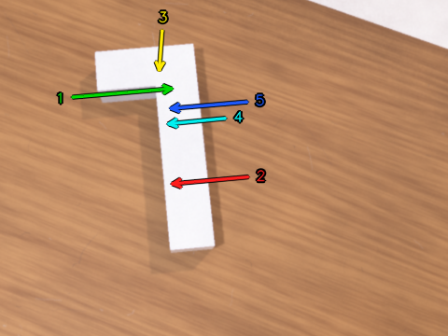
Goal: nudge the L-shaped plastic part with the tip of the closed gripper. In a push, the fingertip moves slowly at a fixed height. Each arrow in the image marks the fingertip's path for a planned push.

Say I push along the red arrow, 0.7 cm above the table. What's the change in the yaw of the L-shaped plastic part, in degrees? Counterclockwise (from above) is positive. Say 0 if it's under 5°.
-24
